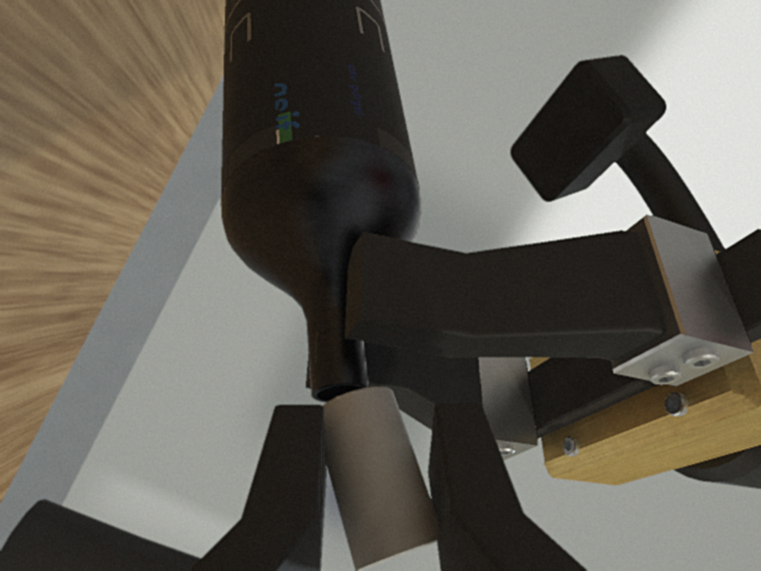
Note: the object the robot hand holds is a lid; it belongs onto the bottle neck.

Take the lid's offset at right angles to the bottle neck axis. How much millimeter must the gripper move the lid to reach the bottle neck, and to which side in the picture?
2.3 mm to the left
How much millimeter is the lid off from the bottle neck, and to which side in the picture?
2.3 mm to the right
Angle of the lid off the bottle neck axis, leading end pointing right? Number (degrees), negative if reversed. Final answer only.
-11
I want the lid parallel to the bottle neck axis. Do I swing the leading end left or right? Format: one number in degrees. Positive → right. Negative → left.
11
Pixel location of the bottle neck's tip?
(340, 393)
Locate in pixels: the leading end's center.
(353, 403)
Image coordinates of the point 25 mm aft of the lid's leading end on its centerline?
(395, 539)
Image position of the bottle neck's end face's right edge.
(369, 390)
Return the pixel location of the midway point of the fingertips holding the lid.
(378, 441)
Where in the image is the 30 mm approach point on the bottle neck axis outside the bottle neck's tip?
(356, 566)
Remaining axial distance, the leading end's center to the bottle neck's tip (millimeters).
2.2 mm
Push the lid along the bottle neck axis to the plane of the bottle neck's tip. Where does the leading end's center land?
(352, 392)
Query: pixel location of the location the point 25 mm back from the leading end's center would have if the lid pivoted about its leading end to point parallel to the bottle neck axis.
(368, 546)
